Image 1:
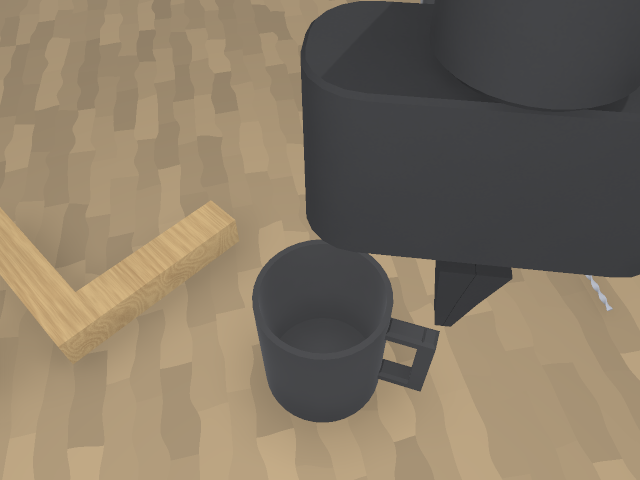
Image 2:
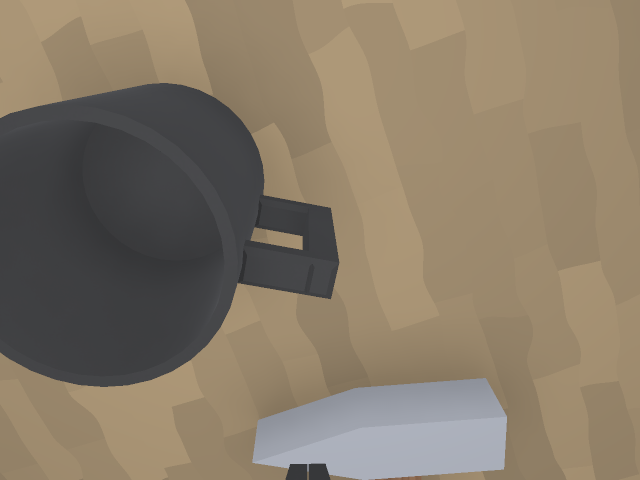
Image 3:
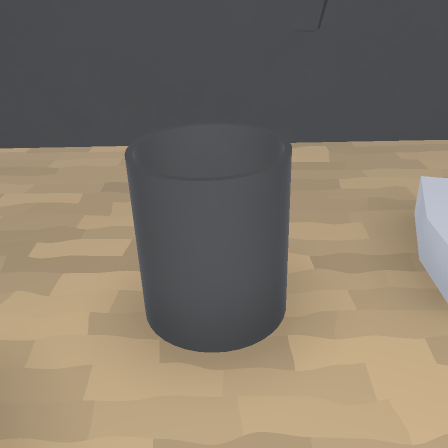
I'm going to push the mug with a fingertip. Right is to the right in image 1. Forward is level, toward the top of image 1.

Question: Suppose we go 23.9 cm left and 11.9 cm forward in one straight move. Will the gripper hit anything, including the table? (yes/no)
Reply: no
